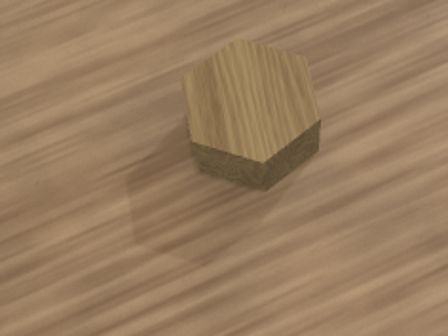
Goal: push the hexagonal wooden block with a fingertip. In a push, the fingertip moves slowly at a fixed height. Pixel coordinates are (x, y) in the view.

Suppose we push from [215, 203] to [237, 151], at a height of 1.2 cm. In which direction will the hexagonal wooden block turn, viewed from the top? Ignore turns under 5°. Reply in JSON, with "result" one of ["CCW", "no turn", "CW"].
{"result": "no turn"}

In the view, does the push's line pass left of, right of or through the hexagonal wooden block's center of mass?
Through it

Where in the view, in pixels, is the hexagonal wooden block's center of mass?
[251, 115]

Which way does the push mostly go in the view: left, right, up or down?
up
